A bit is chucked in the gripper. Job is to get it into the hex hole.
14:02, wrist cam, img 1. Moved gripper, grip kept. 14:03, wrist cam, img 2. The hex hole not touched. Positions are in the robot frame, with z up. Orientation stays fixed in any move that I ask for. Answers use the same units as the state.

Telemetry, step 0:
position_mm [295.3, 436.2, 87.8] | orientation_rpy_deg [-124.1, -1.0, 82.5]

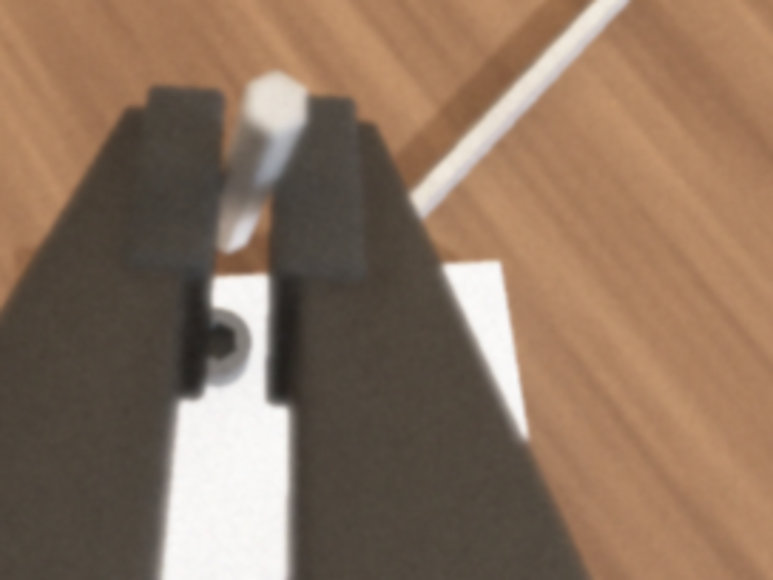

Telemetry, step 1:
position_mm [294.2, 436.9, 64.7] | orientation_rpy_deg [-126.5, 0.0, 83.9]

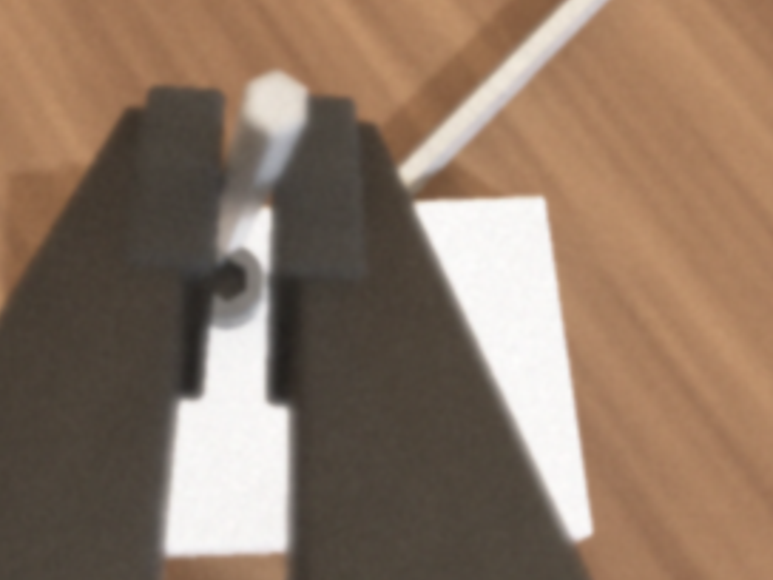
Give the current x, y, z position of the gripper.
[294.2, 436.9, 64.7]
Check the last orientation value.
[-126.5, 0.0, 83.9]
